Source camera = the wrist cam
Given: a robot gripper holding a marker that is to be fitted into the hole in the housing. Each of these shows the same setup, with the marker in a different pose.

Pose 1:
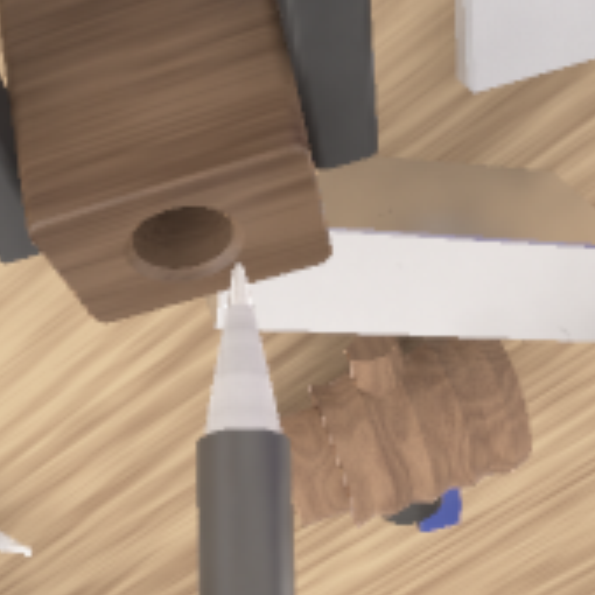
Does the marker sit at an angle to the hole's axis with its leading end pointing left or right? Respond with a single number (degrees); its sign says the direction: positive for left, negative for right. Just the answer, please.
-8.7
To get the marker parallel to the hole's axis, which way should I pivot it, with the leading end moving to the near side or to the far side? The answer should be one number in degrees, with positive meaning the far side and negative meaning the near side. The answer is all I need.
4.1
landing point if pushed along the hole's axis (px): [238, 265]

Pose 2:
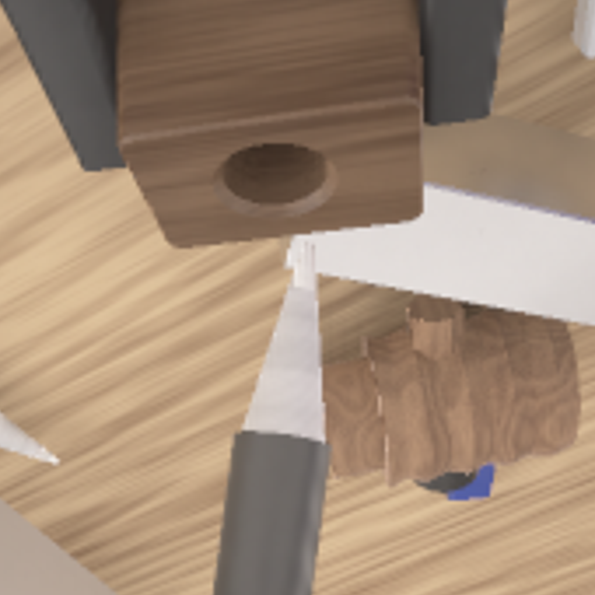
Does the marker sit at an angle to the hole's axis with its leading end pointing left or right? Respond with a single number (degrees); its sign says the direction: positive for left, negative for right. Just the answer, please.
-9.7
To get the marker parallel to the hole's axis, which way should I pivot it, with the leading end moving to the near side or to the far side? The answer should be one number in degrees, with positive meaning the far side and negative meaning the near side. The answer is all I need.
9.6
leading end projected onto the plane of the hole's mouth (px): [306, 190]

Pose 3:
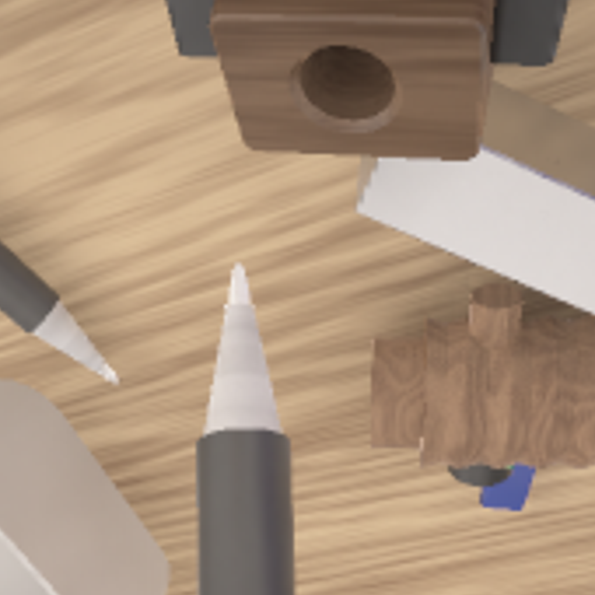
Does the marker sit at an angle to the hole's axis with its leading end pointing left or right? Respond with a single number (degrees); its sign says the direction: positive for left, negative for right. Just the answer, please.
13.4
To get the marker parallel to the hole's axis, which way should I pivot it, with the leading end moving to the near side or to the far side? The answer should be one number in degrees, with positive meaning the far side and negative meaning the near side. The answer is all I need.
1.3
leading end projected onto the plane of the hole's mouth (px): [275, 104]

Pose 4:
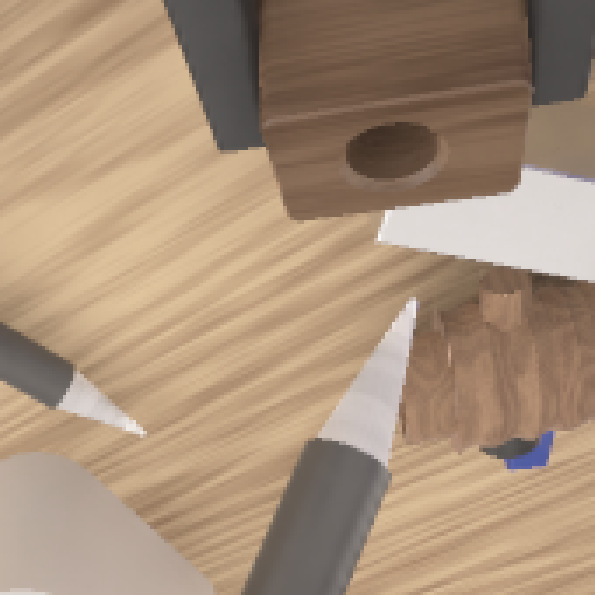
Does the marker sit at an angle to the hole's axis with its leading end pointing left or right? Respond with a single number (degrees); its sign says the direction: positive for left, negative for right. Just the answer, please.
-23.3
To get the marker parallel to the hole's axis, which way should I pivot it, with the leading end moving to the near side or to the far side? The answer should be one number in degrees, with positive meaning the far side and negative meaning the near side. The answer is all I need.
-6.6
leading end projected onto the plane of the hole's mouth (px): [406, 157]

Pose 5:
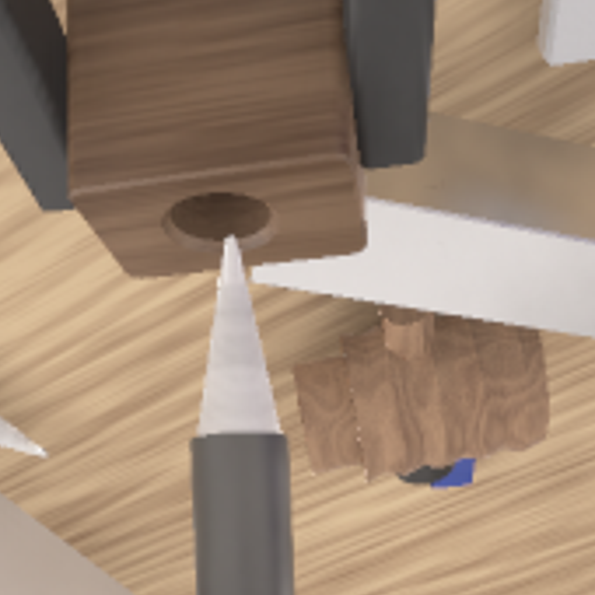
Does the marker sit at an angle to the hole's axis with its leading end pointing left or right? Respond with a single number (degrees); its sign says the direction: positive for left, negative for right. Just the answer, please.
1.0
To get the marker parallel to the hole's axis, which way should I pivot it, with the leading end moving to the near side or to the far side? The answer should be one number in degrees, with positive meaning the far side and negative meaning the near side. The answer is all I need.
7.3
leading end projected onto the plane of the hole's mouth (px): [230, 203]
